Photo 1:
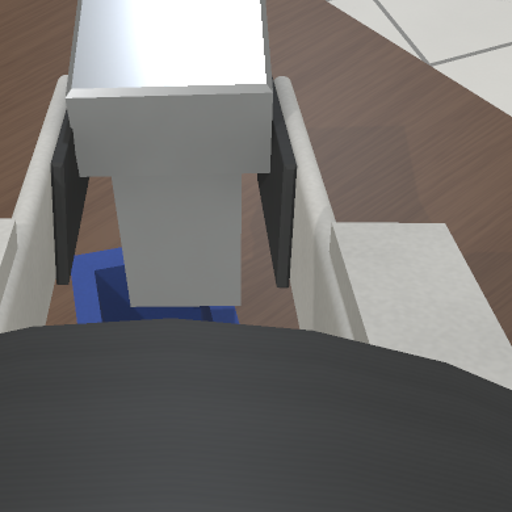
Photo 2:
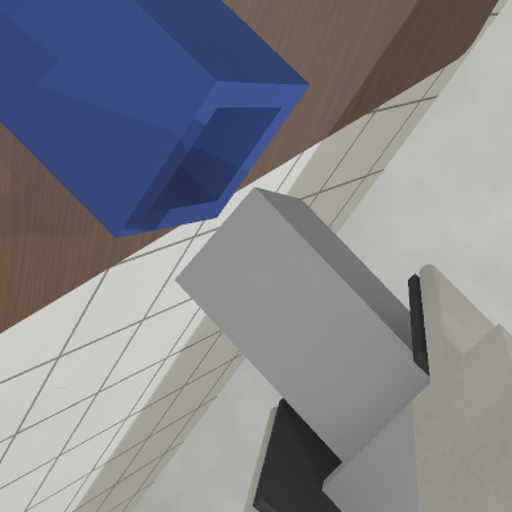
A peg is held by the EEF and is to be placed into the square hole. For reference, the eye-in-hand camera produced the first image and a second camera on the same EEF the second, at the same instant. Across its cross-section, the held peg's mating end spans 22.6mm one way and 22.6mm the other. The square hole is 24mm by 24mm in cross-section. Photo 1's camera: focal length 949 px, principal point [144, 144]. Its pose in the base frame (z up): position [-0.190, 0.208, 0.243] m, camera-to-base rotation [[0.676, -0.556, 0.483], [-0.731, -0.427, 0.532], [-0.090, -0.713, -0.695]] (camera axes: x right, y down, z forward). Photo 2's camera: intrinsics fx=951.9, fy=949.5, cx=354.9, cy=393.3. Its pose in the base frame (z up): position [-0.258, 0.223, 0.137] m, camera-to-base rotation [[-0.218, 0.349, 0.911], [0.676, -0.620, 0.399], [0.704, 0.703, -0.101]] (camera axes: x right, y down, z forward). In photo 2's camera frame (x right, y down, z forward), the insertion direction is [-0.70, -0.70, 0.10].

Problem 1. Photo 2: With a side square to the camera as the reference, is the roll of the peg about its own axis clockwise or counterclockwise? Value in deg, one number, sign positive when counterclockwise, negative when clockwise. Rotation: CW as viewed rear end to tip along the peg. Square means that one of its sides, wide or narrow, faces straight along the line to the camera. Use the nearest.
16
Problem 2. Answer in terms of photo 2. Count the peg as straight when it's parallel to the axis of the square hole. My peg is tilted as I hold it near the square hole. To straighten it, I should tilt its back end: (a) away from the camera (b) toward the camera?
a
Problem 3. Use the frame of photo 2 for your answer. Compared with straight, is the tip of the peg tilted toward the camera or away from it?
The tip is tilted 3° away from the camera.
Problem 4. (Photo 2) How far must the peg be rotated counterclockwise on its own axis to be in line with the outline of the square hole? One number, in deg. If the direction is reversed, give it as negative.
11
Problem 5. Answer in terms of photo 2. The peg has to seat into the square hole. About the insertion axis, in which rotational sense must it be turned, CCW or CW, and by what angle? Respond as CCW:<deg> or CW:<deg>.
CCW:11
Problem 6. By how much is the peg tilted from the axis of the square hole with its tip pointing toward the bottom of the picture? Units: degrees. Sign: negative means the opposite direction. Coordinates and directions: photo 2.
-2
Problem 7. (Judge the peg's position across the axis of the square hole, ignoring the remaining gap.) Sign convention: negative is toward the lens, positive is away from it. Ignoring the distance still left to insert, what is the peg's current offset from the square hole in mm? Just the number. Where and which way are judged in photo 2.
3.0
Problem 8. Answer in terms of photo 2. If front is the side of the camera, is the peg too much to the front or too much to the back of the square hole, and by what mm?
Too much to the back, 3.0 mm.
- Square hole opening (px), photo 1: [153, 302]
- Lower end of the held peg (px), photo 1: [185, 261]
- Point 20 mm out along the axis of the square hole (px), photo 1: [145, 245]
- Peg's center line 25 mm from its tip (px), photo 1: [180, 185]
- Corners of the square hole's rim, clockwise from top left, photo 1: [94, 270], [195, 252], [217, 337], [107, 357]
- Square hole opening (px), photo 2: [217, 158]
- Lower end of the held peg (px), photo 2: [240, 237]
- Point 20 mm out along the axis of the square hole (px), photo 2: [291, 231]
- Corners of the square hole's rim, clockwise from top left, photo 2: [217, 107], [282, 107], [217, 201], [148, 212]
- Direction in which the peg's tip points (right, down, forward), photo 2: [-0.68, -0.72, 0.14]
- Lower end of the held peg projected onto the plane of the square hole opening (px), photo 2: [193, 191]
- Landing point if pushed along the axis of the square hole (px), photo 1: [189, 297]
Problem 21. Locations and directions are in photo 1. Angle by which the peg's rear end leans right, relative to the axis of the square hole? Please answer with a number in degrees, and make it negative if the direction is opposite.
1
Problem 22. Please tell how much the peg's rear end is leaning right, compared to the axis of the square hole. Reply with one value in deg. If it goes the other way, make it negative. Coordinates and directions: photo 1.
1
